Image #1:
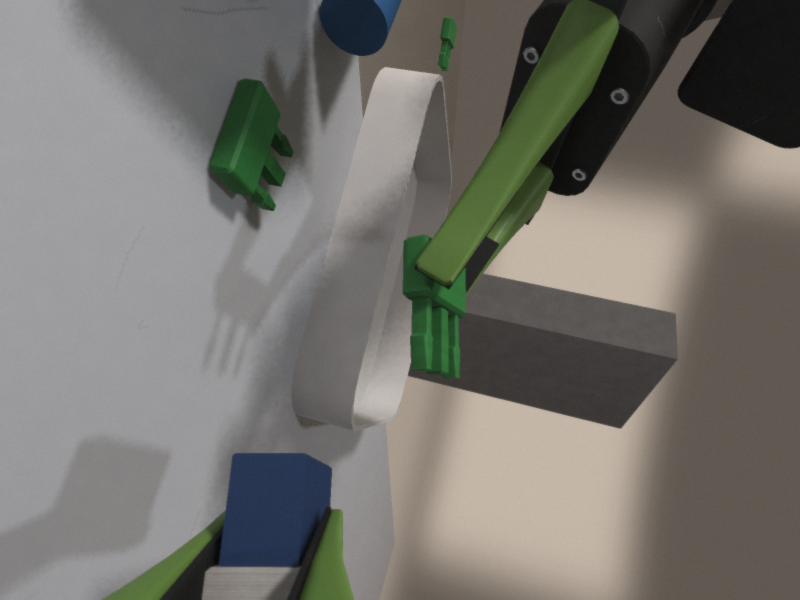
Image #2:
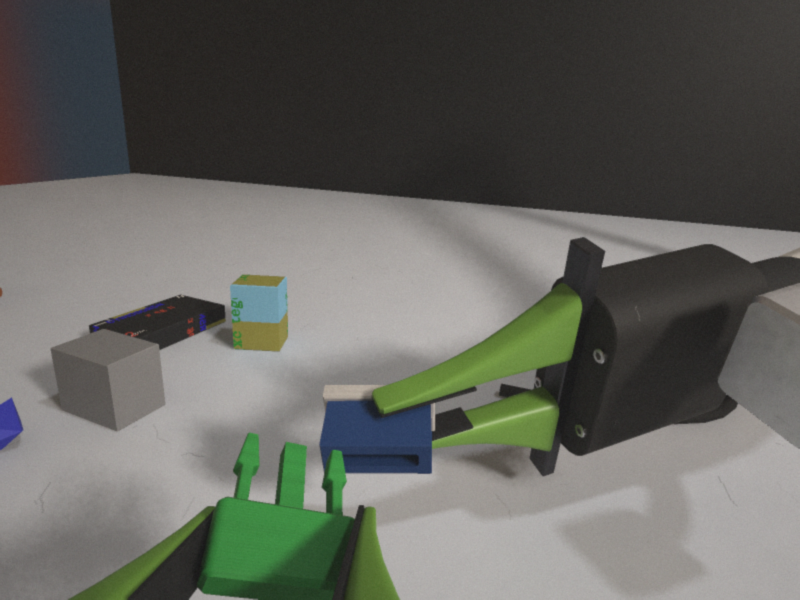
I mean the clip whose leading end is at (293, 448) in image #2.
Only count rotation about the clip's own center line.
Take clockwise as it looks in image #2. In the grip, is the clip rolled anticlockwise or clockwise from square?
clockwise
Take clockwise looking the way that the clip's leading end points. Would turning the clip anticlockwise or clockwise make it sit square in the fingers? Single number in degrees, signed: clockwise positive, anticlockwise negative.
-25
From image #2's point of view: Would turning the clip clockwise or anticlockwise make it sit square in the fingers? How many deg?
anticlockwise, 25 degrees
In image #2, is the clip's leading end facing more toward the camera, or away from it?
away
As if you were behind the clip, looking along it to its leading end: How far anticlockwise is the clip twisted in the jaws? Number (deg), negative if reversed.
-25
